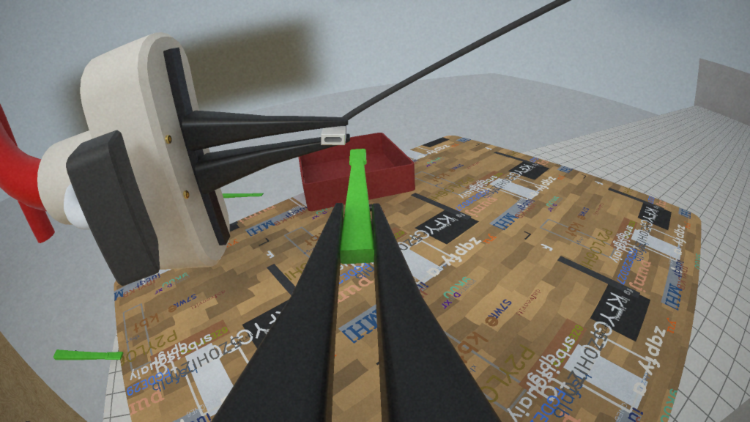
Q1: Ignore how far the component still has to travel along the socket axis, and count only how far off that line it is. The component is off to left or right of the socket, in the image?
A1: Right

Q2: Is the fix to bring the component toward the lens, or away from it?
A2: Toward the lens, 4.3 mm.
